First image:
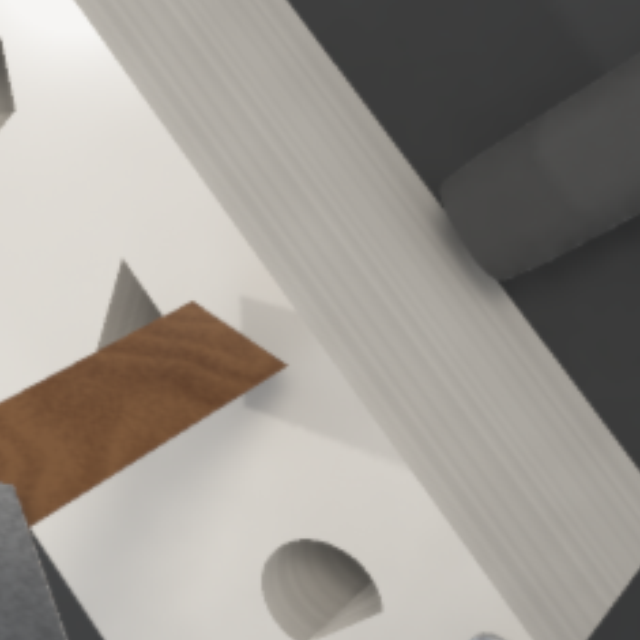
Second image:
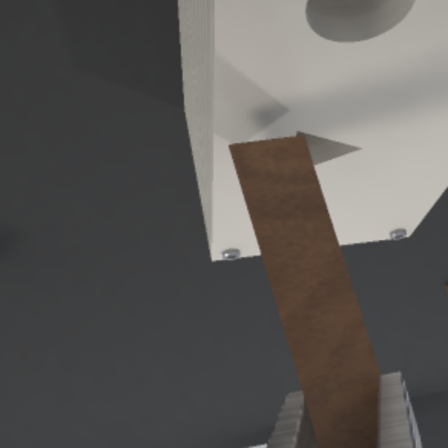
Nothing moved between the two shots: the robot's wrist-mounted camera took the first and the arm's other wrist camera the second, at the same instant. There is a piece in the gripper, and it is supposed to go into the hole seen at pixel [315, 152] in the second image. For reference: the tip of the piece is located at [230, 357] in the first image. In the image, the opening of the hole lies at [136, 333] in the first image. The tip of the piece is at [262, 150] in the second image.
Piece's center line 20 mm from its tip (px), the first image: [131, 416]
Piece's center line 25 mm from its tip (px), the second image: [299, 269]
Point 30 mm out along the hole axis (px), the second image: [343, 284]
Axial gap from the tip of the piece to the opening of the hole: 4.5 mm
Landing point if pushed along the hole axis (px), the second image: [258, 129]
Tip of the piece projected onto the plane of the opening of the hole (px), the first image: [248, 347]
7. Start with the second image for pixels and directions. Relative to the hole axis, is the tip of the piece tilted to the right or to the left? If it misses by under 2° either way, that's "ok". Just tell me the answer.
Left
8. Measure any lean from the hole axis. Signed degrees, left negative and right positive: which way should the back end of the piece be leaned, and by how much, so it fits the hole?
-5.7°
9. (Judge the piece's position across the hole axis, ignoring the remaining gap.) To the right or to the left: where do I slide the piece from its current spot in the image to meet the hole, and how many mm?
To the right, 10.6 mm
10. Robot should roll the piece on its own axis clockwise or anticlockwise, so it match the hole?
clockwise
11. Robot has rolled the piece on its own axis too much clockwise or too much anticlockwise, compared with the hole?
anticlockwise
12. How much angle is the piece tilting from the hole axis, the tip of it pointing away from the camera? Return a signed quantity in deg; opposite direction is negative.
-1.0
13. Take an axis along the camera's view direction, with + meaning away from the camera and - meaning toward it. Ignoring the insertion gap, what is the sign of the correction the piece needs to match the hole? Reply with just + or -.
+
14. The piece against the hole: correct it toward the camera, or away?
away
